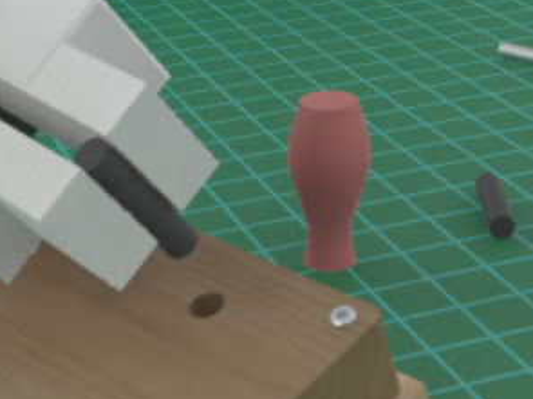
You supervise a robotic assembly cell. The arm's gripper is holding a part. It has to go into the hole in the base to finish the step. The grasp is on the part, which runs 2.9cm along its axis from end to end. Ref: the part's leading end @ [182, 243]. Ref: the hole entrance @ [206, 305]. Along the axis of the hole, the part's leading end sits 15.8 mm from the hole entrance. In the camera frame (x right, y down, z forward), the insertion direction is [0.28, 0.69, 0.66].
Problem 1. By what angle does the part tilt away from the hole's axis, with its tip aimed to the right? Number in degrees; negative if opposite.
18

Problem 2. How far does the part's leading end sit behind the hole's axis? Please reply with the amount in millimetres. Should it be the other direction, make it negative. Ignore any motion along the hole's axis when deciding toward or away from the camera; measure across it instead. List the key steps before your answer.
Tip at [182, 243], hole at [206, 305]
Gap along the axis ≈ 15.8 mm
Pushed straight in, it lands at [206, 305]
Its miss has a component of 0.1 px toward the viewer
Scale that way ≈ 3.26 px/mm
Offset = 0.1 / 3.26 = 0.0 mm
=> 0.0

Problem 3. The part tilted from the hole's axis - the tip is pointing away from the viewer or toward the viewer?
away

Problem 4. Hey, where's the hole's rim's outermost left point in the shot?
[189, 312]

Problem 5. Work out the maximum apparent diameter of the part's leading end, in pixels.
37 px

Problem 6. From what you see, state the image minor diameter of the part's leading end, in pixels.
25 px

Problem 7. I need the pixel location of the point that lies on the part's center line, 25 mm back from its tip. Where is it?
[105, 168]

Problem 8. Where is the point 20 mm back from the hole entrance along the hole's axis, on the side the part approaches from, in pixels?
[175, 225]

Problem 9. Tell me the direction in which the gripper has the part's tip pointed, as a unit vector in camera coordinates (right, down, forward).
[0.51, 0.44, 0.74]

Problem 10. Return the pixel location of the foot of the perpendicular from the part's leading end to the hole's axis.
[182, 243]
